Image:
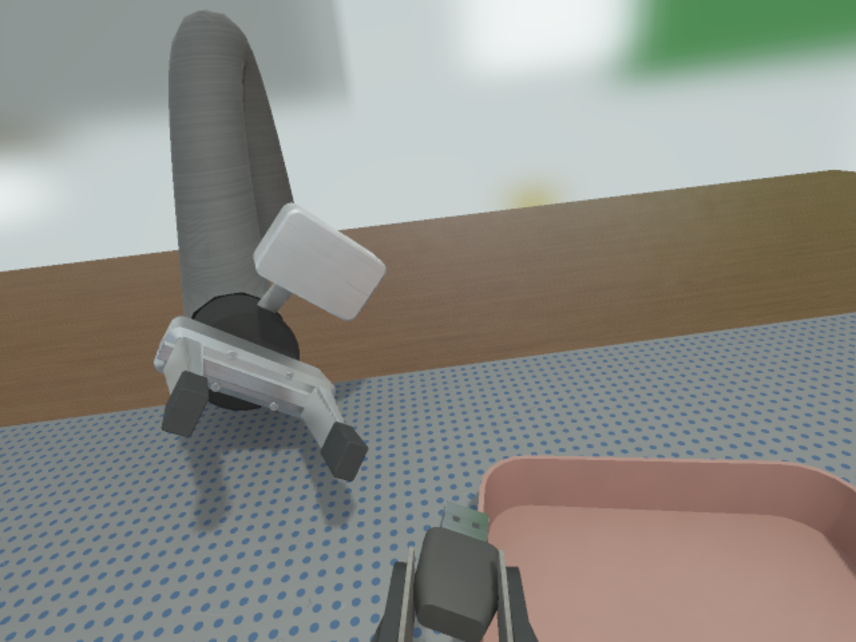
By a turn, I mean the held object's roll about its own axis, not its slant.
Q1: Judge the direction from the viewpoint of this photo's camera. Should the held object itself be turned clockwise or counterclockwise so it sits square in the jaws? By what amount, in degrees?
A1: 15 deg counterclockwise

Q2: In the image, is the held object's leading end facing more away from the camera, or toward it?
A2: away
